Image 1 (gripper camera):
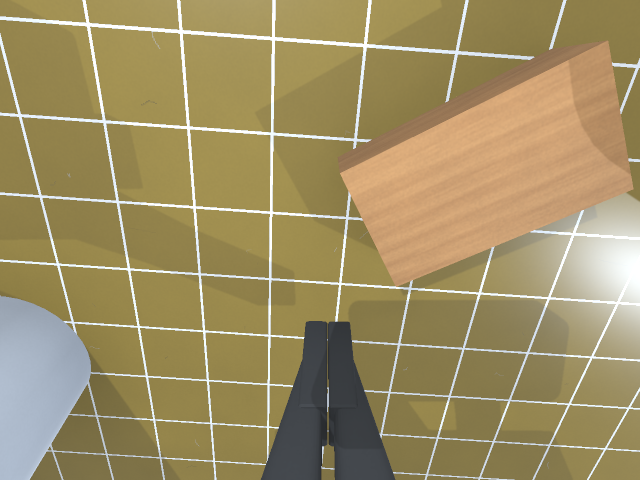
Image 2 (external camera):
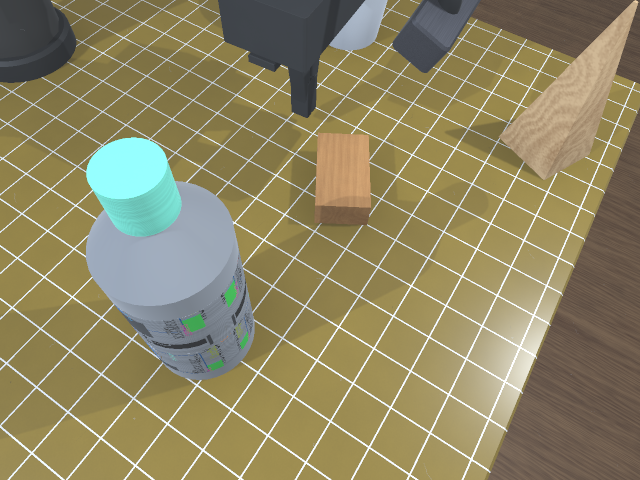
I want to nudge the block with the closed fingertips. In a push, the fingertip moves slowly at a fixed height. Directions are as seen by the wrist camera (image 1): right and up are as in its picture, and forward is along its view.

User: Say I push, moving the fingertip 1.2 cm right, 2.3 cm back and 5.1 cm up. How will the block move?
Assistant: It slides, and turns clockwise by about 25° (seen from above).

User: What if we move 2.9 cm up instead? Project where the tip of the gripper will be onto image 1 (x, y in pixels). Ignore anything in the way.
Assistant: (328, 255)

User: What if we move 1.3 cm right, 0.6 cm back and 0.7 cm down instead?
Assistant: (368, 364)

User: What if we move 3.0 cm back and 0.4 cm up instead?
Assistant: (330, 353)

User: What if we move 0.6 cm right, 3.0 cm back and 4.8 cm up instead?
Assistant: (351, 187)

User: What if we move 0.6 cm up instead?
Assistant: (327, 322)
